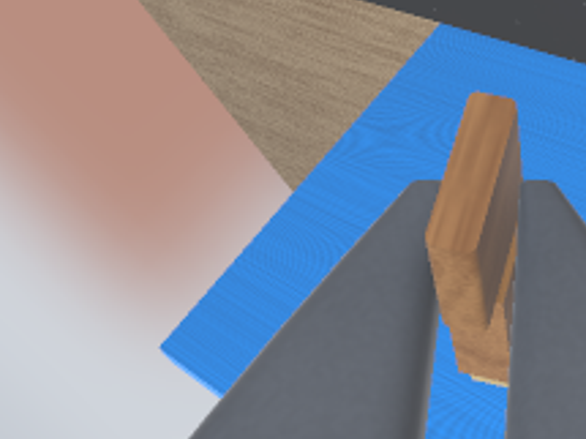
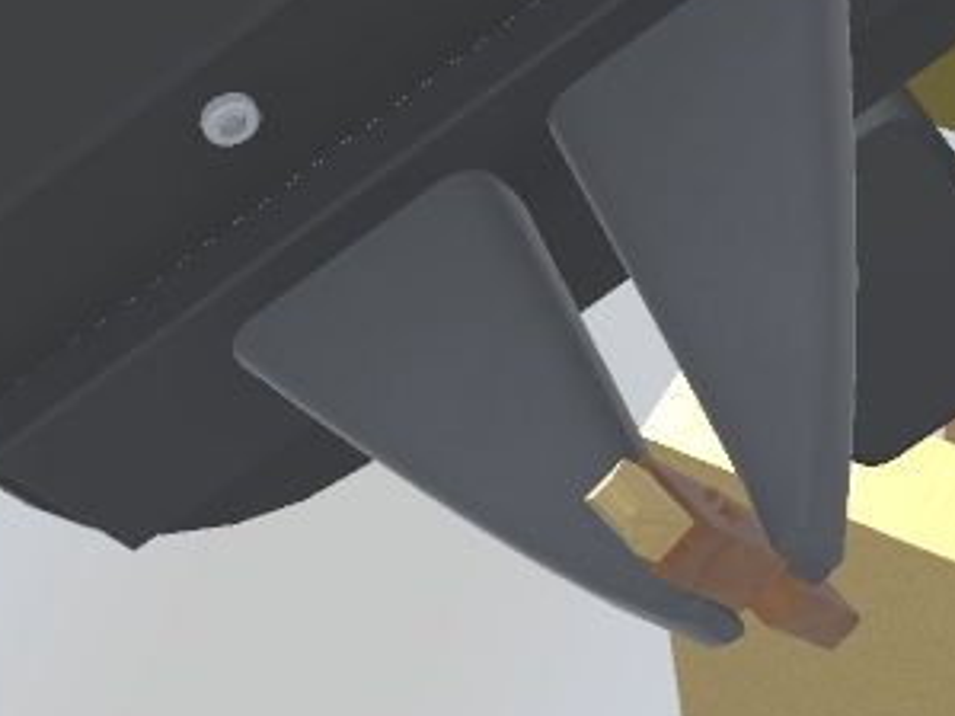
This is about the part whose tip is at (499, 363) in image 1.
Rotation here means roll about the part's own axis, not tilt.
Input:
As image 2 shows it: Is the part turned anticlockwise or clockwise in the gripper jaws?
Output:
Anticlockwise
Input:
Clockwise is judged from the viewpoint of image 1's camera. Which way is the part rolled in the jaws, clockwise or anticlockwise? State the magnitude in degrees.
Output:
12 degrees clockwise
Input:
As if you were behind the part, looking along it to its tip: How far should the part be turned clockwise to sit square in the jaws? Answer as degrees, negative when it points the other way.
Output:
-12
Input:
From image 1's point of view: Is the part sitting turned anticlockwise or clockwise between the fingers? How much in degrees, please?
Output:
12 degrees clockwise
